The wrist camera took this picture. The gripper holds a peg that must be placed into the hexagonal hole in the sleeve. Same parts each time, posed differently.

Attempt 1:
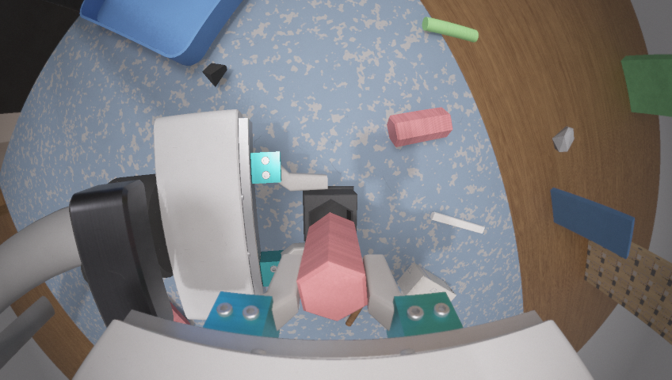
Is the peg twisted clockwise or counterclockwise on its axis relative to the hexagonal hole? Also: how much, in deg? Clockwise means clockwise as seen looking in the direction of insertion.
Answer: 7° counterclockwise
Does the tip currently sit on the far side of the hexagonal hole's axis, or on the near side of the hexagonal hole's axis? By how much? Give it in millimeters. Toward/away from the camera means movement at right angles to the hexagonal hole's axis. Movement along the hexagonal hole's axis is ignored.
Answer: 2.1 mm to the far side

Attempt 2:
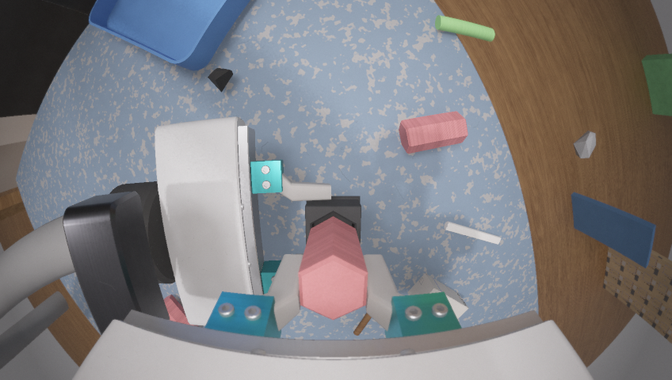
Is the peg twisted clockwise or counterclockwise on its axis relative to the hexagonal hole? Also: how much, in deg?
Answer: 0°
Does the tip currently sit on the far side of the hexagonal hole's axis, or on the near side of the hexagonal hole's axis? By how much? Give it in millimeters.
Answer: 0.0 mm

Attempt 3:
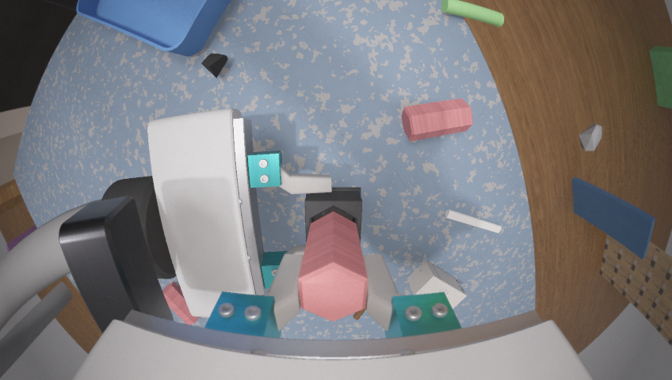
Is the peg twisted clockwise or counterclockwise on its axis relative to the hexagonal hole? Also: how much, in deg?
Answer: 0°
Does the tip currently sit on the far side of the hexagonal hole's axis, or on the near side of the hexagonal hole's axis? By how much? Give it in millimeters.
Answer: 0.1 mm to the near side

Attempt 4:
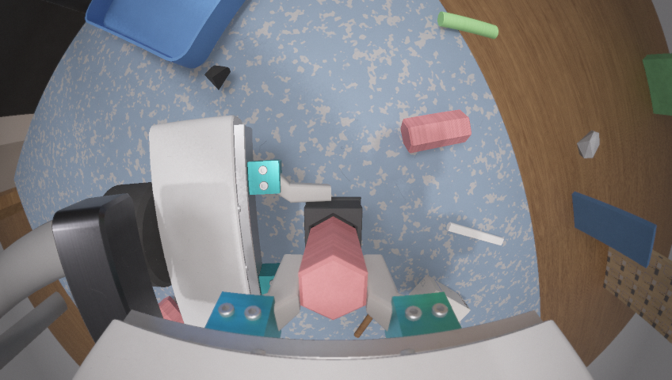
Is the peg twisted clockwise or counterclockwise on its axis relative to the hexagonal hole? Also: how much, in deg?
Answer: 0°
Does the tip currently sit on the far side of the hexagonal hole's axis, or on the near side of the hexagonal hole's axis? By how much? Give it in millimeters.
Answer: 0.2 mm to the far side

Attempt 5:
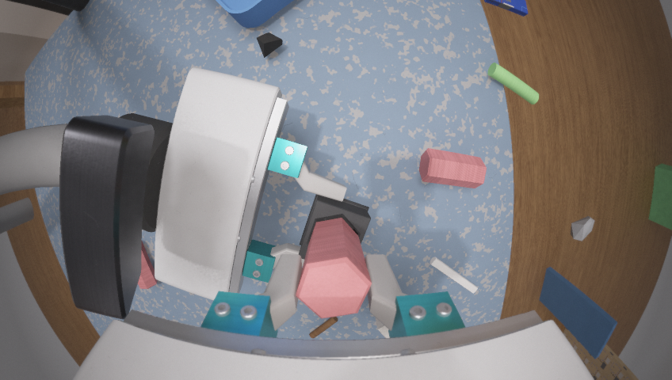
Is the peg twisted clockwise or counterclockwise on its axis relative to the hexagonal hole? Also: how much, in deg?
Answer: 0°
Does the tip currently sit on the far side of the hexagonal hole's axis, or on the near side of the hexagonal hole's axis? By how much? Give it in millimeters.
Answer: 0.1 mm to the far side

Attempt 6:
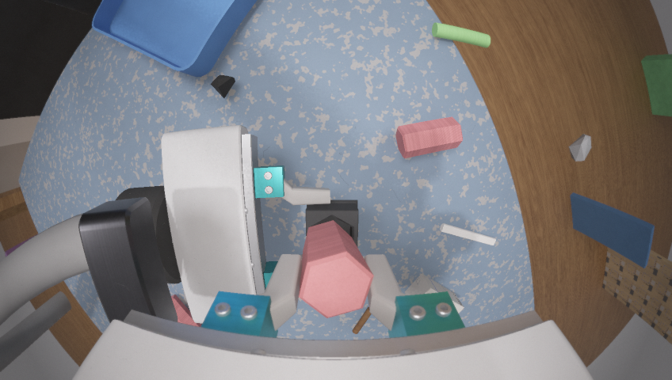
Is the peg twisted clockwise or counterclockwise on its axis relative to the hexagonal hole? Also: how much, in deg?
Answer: 14° clockwise
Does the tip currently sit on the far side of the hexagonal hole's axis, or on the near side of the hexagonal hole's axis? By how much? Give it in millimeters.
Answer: 1.9 mm to the near side

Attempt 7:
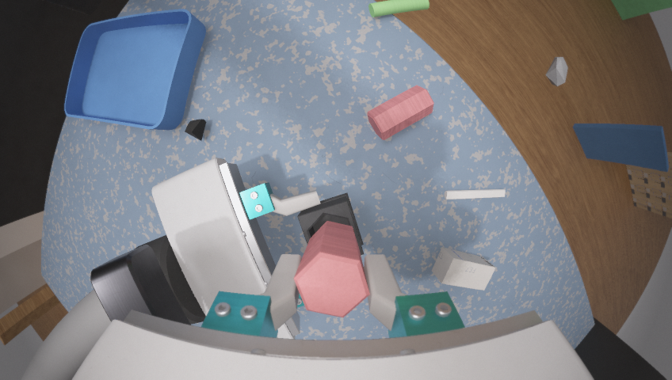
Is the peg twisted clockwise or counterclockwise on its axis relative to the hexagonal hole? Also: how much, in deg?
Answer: 1° clockwise
